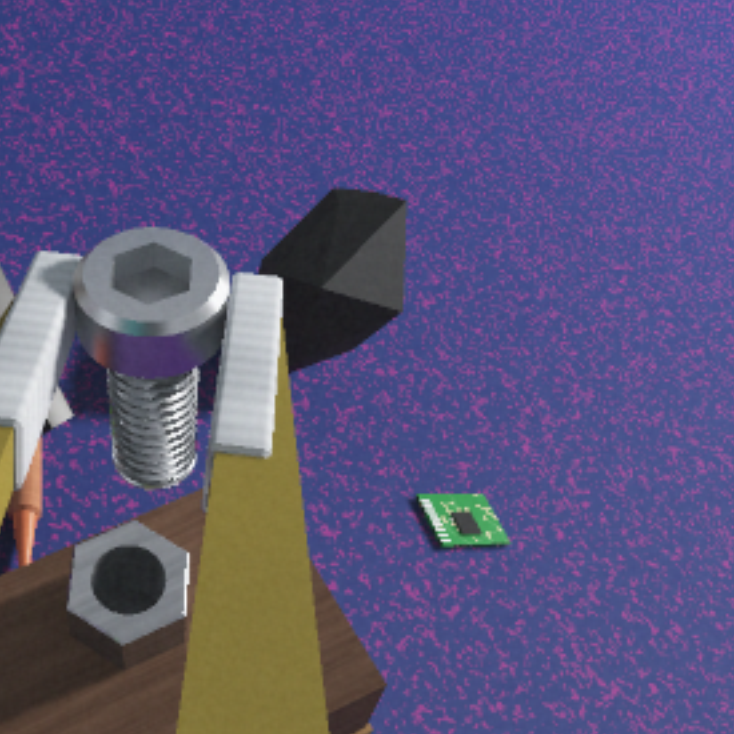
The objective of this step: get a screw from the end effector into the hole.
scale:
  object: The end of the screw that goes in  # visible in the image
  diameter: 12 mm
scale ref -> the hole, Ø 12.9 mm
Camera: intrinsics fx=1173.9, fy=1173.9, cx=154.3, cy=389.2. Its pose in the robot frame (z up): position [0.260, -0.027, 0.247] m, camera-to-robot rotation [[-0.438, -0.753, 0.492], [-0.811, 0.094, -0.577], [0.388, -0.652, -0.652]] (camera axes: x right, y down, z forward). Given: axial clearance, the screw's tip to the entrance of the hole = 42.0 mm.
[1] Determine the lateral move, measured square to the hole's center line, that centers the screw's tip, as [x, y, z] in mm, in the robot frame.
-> [2.2, 3.3, -1.6]
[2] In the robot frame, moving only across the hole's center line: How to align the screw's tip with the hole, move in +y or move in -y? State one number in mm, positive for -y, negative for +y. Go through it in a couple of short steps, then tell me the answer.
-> Move right ≈ -4.2 mm, along [-0.42, -0.82, 0.39]
Move away from the camera ≈ 0.4 mm, along [0.91, -0.38, 0.18]
y: -4.2 × -0.82 + 0.4 × -0.38 = 3.3 mm
Final answer: -3.3
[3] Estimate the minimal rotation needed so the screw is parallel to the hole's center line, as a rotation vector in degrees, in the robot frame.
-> [-3, -7, 3]
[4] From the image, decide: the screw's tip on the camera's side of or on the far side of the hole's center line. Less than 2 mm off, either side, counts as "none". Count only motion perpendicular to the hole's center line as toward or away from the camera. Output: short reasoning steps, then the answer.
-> Leading end at (154, 458), hole at (128, 579)
Gap along the axis ≈ 42.0 mm
Pushed straight in, it lands at (153, 581)
Its miss has a component of 2.3 px towards the camera
Scale that way ≈ 5.42 px/mm
Offset = 2.3 / 5.42 = 0.4 mm
Final answer: none
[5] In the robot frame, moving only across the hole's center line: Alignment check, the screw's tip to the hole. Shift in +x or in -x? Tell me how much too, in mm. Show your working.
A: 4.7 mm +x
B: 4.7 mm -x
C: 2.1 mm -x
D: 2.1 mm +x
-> Move right ≈ -4.2 mm, along [-0.42, -0.82, 0.39]
Move away from the camera ≈ 0.4 mm, along [0.91, -0.38, 0.18]
x: -4.2 × -0.42 + 0.4 × 0.91 = 2.1 mm
Final answer: D
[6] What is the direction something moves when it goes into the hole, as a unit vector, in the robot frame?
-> [0.00, -0.43, -0.90]
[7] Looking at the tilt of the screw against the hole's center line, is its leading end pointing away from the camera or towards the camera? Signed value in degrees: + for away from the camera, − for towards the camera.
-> -8
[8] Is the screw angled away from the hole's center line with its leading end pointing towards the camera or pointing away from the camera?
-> towards
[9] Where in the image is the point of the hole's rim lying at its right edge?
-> (166, 578)
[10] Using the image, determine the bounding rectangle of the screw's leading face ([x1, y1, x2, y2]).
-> [113, 426, 194, 491]
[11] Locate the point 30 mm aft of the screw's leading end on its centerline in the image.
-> (151, 307)
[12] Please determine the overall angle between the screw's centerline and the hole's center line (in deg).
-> 8°
